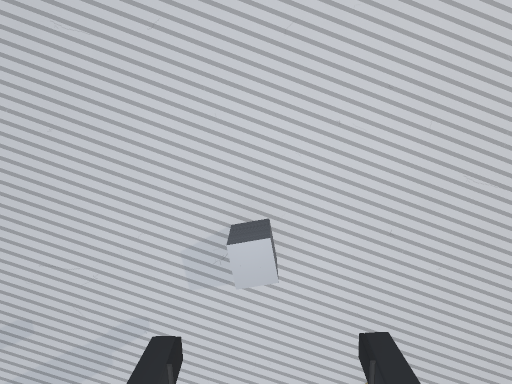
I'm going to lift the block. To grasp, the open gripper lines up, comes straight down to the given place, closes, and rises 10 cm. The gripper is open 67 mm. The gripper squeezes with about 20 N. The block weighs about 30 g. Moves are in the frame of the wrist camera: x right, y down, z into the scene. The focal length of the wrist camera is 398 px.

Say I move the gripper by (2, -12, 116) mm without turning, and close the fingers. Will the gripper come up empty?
No

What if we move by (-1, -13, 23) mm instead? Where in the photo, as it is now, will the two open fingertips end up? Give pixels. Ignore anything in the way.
(188, 298) and (341, 295)

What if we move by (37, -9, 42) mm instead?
(274, 296) and (413, 293)

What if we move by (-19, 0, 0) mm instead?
(133, 347) and (308, 344)
